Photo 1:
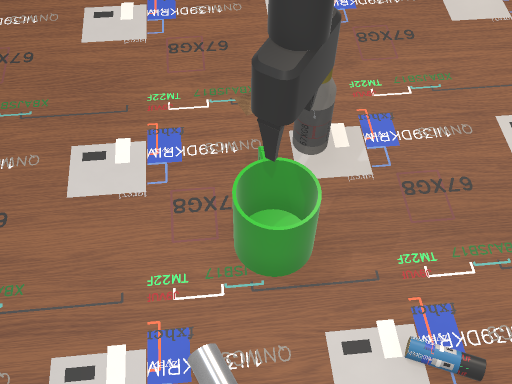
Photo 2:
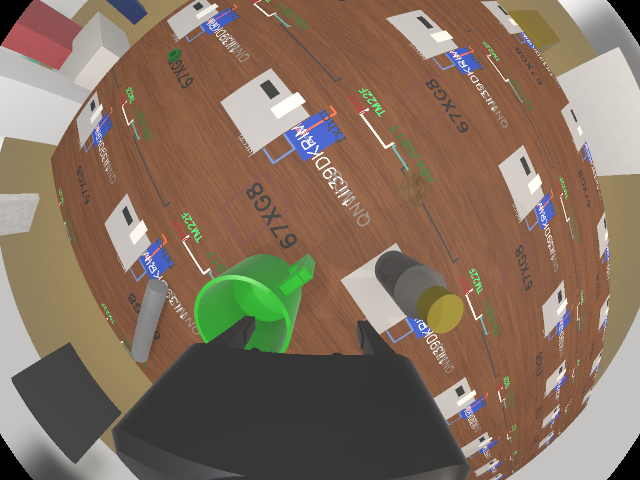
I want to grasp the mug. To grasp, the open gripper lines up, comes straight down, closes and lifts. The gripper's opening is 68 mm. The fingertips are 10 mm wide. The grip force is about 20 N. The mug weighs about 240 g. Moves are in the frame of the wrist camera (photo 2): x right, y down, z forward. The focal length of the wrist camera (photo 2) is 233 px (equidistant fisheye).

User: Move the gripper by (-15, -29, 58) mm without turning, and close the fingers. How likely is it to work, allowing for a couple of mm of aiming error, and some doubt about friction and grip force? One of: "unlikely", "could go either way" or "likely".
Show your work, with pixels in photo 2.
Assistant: Open fingertips: (255, 269) and (330, 271)
Their height above the table: 52 mm
Way in: a finger hits the mug at (240, 280).
Answer: unlikely

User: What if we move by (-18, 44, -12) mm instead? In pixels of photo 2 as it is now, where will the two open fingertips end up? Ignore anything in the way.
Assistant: (233, 381) and (330, 390)

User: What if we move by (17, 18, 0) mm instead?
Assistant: (281, 347) and (379, 348)

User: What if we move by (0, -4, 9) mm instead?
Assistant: (258, 313) and (354, 317)

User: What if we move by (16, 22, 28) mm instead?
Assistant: (285, 337) and (369, 338)

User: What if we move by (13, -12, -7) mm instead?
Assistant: (270, 308) and (379, 311)

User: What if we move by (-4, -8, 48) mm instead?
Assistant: (264, 295) and (343, 297)

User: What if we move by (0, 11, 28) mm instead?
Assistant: (265, 323) and (350, 326)

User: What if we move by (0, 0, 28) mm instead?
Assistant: (264, 310) and (351, 313)
